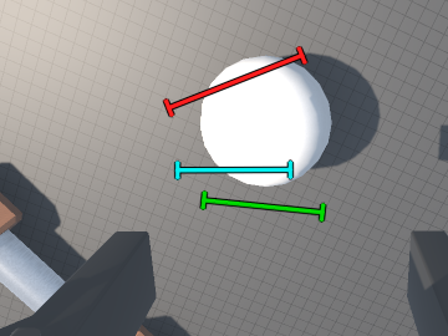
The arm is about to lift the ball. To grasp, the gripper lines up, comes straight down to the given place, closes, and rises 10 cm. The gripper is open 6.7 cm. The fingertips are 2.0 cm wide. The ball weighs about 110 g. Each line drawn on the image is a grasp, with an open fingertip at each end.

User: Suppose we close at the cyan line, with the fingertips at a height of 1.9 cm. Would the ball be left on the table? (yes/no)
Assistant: yes
